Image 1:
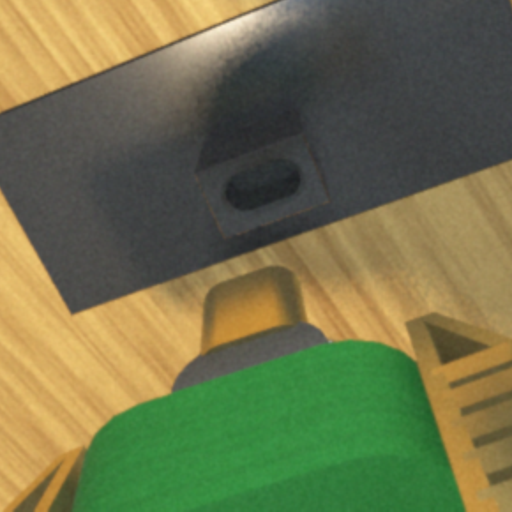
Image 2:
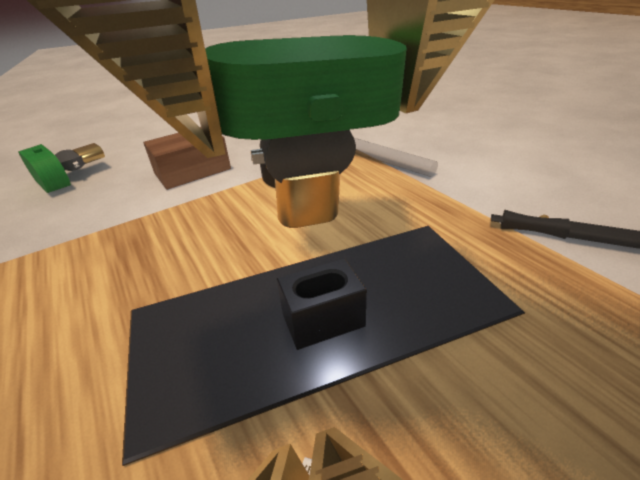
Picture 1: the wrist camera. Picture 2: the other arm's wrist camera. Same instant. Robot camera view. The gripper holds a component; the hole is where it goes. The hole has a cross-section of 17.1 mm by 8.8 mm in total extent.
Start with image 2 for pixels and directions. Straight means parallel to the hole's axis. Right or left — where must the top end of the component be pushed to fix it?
It must be pushed to the left.

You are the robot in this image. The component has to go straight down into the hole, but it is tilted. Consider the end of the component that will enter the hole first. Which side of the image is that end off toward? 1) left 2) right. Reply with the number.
1

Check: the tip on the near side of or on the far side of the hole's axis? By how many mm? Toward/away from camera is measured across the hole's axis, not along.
near side, 5 mm

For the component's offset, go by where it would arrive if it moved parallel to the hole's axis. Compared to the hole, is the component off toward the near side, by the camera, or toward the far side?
Toward the near side, 5 mm.

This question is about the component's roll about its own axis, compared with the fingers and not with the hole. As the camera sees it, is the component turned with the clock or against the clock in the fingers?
with

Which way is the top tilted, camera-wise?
Toward the camera.

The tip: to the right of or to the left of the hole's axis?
left

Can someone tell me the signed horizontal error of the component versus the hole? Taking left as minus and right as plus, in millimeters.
-2 mm
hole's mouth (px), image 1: [262, 188]
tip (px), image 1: [251, 293]
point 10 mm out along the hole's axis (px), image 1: [262, 209]
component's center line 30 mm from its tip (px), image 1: [263, 462]
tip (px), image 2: [308, 216]
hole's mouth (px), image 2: [320, 283]
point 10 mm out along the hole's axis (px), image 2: [318, 260]
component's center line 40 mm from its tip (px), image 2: [307, 56]
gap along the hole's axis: 30 mm
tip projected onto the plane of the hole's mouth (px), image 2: [315, 294]
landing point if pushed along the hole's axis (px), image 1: [255, 209]
